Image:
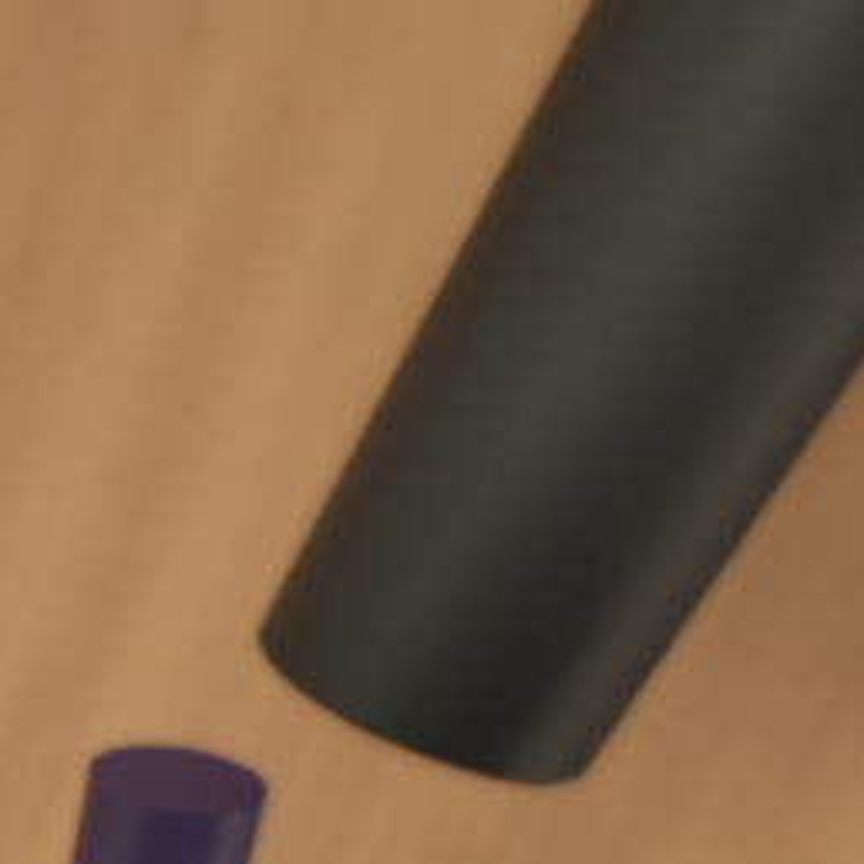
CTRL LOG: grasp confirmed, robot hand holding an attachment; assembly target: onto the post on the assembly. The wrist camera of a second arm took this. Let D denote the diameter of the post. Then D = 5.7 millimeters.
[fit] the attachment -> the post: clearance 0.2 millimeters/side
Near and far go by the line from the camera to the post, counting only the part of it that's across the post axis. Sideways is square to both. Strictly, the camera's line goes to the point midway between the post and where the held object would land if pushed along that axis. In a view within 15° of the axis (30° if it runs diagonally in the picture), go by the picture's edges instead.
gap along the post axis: 2.2 mm
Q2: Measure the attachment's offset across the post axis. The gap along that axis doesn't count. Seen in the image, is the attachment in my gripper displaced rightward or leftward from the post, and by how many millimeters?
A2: Rightward, 6.4 mm
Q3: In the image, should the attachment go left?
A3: Yes
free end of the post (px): (177, 777)
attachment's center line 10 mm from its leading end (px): (593, 404)
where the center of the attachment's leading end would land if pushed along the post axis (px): (395, 765)
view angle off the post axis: 68°
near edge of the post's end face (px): (164, 810)
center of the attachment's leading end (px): (413, 703)
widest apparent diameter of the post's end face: 183 px
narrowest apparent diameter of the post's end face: 66 px
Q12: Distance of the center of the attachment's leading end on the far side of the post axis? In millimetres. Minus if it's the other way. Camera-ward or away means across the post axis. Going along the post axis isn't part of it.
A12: 4.4
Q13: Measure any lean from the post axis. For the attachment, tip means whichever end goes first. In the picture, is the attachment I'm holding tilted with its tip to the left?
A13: Yes
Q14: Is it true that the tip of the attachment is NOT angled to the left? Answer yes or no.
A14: no
